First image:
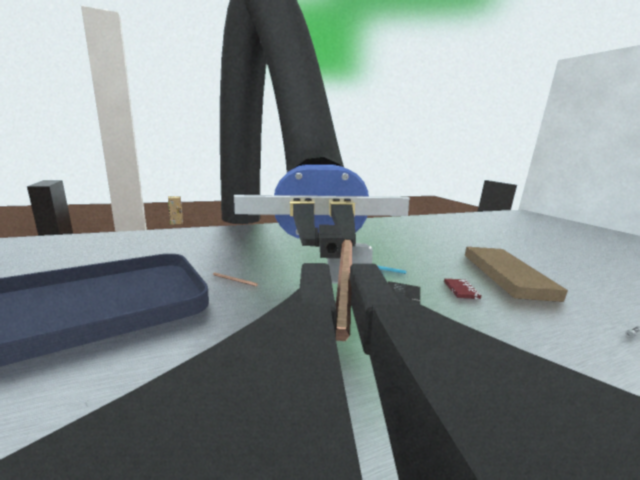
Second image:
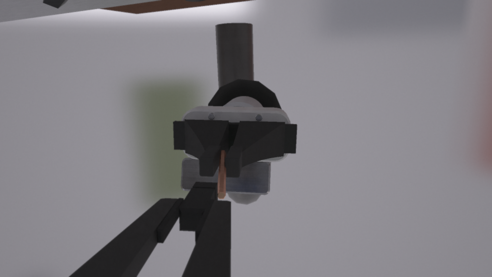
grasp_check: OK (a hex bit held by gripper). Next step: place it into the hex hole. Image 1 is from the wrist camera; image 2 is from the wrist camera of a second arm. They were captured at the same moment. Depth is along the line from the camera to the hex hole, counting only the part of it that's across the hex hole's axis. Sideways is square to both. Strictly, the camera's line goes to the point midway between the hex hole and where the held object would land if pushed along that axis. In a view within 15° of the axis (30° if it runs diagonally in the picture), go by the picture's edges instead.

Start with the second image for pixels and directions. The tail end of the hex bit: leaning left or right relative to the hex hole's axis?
Left
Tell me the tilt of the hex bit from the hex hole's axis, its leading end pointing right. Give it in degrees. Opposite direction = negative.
8
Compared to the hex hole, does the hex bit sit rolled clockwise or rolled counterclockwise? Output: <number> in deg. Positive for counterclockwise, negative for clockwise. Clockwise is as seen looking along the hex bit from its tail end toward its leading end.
0
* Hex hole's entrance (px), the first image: (331, 248)
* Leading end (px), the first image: (347, 243)
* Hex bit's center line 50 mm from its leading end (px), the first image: (342, 320)
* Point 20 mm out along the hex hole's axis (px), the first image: (336, 266)
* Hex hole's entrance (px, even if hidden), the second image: (206, 191)
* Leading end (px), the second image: (221, 195)
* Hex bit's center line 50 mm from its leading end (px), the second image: (222, 155)
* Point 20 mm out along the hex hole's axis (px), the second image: (215, 174)
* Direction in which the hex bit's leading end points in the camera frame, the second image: [0.06, 0.26, -0.96]
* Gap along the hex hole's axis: 2 mm
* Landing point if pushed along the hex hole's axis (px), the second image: (220, 198)
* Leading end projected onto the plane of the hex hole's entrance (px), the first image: (346, 241)
